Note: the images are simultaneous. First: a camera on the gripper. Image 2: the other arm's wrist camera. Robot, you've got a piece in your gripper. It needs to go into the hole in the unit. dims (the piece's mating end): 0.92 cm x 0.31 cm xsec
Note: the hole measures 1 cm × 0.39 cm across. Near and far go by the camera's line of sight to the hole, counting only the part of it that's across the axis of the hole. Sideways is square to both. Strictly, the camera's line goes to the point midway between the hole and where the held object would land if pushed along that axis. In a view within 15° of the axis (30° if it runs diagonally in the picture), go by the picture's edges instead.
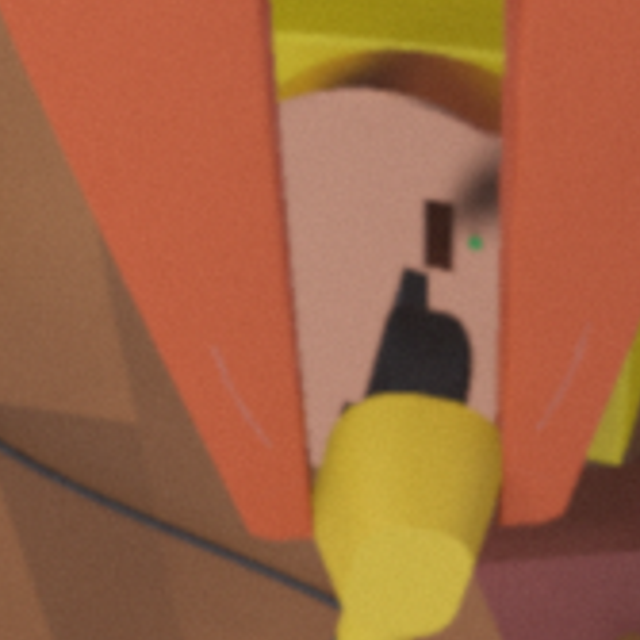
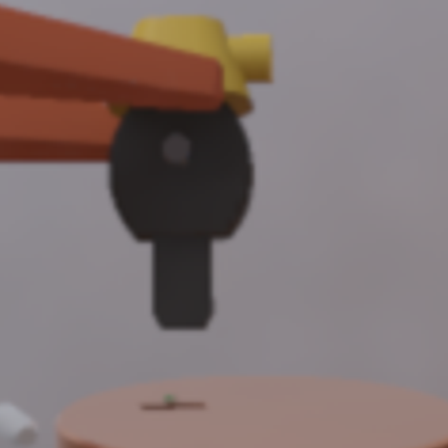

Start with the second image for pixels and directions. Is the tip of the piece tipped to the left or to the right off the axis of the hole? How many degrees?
0 degrees

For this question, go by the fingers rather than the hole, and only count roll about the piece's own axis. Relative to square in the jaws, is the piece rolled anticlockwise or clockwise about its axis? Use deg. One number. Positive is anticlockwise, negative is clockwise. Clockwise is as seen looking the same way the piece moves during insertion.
-15

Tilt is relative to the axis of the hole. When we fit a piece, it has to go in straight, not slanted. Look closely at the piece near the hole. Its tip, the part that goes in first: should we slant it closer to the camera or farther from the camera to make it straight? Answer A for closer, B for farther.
B

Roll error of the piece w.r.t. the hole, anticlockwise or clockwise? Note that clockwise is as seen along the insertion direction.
clockwise
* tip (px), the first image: x=405, y=292
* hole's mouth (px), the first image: x=437, y=237
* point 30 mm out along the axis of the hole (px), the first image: x=357, y=363
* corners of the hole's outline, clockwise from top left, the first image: x=422, y=199, x=452, y=203, x=452, y=273, x=423, y=269
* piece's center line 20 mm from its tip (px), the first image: x=405, y=393
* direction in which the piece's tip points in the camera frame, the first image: [-0.05, -0.67, 0.74]
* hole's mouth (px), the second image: x=174, y=406
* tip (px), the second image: x=183, y=329
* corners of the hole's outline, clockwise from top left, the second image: x=140, y=404, x=204, y=402, x=208, y=407, x=143, y=410
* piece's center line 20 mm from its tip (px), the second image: x=181, y=201
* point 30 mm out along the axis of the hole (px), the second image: x=173, y=211
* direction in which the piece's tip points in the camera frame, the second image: [0.03, 0.98, -0.19]
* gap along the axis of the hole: 12.0 mm
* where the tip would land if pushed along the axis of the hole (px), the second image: x=183, y=406
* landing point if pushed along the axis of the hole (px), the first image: x=435, y=246
